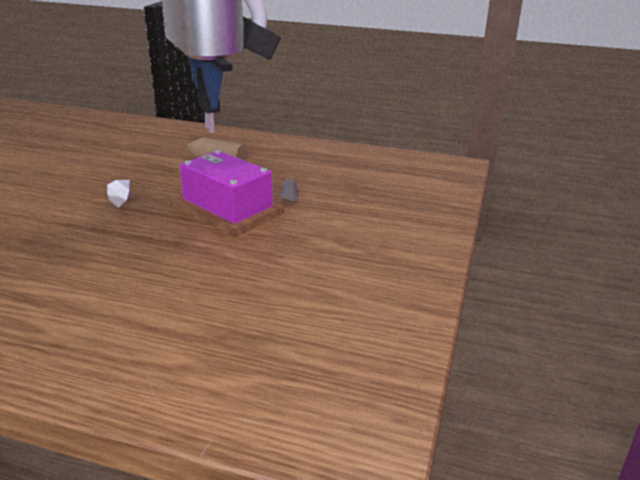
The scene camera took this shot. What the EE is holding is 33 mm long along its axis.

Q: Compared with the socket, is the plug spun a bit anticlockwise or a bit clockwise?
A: clockwise

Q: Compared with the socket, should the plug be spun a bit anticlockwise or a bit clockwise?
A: anticlockwise

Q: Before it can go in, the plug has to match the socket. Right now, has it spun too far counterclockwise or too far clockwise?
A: clockwise
